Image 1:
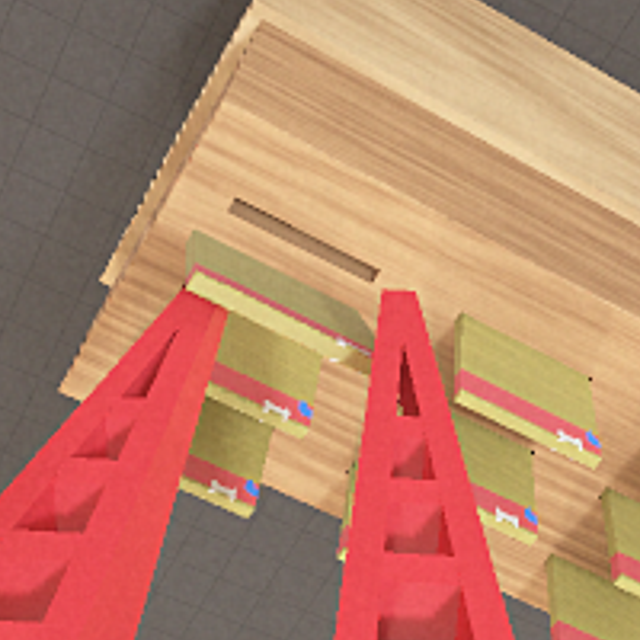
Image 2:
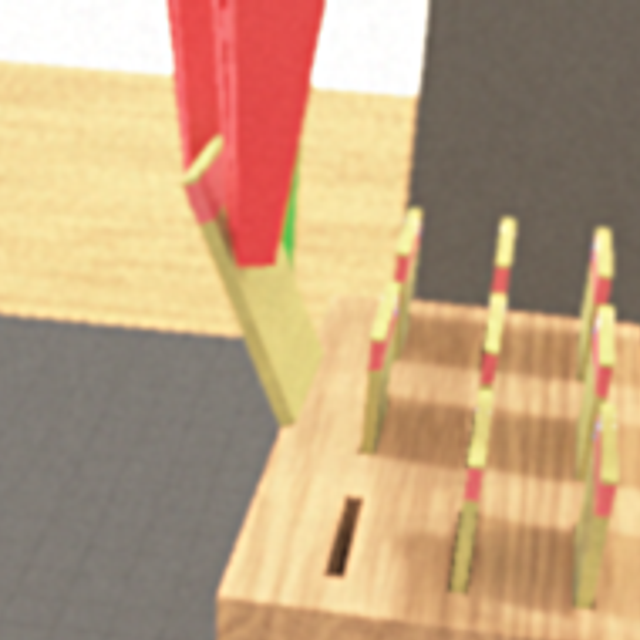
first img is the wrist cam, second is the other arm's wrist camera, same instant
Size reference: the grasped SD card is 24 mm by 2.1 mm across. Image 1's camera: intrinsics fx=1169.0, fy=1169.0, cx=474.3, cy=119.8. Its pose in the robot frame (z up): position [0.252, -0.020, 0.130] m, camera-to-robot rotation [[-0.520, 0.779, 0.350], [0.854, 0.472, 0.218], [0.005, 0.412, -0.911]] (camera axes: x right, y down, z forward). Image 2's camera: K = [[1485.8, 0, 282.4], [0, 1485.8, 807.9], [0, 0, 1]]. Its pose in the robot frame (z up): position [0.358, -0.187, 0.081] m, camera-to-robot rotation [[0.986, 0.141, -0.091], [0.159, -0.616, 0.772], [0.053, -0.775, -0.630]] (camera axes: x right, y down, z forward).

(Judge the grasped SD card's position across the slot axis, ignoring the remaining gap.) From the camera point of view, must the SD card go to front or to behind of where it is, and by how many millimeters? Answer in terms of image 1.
To behind, 8 mm
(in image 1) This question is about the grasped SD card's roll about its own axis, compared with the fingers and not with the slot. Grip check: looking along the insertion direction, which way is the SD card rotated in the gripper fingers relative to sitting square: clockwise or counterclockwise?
Clockwise
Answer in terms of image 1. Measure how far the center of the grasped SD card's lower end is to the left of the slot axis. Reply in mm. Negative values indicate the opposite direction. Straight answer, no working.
3
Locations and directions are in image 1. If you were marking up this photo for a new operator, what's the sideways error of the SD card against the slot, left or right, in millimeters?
Left, 3 mm
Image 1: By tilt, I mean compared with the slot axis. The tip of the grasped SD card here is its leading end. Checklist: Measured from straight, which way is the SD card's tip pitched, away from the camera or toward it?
The tip is pitched 24.4° away from the camera.
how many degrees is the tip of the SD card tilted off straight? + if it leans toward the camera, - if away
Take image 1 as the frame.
-24.4°
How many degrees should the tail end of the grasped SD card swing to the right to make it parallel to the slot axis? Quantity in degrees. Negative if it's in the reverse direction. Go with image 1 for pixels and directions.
-7.1
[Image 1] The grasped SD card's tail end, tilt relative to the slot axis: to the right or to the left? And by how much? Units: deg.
Right, 7.1 deg
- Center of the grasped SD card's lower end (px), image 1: [273, 276]
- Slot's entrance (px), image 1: [304, 241]
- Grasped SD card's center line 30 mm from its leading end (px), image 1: [293, 326]
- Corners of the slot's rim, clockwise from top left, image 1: [235, 196], [380, 270], [371, 284], [226, 211]
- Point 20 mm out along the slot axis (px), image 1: [285, 315]
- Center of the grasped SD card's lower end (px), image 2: [304, 390]
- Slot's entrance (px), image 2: [344, 535]
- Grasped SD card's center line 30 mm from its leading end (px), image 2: [215, 167]
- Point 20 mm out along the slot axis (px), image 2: [356, 405]
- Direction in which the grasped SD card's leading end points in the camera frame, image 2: [0.37, 0.77, 0.52]
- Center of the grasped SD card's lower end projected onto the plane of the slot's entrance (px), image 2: [294, 545]
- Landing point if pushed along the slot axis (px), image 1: [297, 193]
